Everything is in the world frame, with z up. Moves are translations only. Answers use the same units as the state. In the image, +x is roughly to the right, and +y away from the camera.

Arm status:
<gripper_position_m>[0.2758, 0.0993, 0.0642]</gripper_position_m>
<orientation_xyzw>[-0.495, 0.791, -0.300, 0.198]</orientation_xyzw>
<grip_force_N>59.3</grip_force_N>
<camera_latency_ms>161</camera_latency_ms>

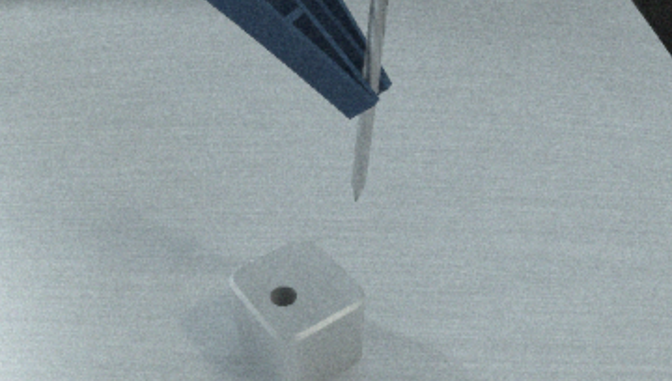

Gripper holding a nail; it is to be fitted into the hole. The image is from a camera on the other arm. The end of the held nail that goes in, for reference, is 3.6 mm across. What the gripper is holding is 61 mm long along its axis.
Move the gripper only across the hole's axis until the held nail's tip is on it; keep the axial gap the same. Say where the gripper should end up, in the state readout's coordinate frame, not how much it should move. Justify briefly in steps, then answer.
Now at [0.2758, 0.0993, 0.0642]
Move by [-0.0173, -0.0181, 0.0000]
x: 0.2758 - 0.0173 = 0.2585
y: 0.0993 - 0.0181 = 0.0812
z: 0.0642 + 0.0000 = 0.0642
Answer: [0.2585, 0.0812, 0.0642]
